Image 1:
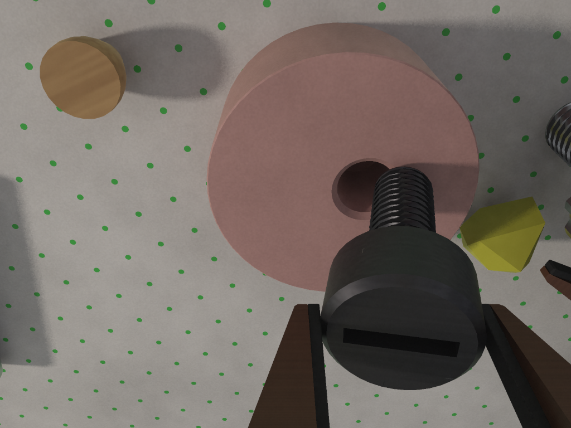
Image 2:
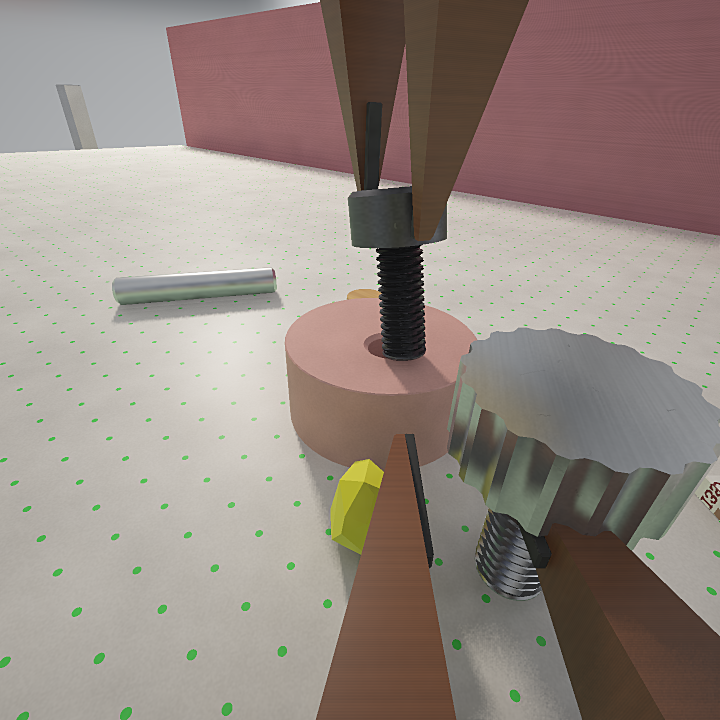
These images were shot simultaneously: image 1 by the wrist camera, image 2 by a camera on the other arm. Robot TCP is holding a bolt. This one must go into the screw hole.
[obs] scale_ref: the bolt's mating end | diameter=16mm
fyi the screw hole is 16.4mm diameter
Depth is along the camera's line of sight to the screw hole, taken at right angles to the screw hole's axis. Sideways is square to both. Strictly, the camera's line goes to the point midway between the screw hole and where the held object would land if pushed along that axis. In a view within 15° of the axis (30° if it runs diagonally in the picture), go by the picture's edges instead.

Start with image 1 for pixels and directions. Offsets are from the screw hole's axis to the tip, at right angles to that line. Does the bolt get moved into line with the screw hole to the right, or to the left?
left
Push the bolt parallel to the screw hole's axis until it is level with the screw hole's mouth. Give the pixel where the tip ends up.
(401, 187)
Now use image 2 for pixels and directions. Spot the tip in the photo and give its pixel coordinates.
(404, 353)
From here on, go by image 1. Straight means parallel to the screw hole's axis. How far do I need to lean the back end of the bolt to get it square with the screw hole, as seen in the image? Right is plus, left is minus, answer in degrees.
11.6°
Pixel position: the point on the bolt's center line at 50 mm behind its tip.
(399, 324)
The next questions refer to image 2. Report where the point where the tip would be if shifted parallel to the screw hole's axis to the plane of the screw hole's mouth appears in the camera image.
(403, 357)
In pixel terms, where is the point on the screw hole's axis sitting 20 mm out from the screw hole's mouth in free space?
(393, 295)
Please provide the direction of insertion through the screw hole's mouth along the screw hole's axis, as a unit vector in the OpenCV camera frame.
[-0.03, 0.84, 0.53]
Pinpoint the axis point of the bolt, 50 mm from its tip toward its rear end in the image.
(397, 203)
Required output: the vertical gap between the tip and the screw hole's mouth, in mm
1.6 mm
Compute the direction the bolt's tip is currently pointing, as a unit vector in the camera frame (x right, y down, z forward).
[0.08, 0.92, 0.38]
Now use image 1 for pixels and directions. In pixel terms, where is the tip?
(402, 190)
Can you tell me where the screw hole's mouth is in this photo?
(367, 190)
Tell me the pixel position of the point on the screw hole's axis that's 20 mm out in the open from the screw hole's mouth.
(378, 230)
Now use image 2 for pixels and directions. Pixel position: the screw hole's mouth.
(389, 344)
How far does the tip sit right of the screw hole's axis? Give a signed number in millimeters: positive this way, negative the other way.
5.4
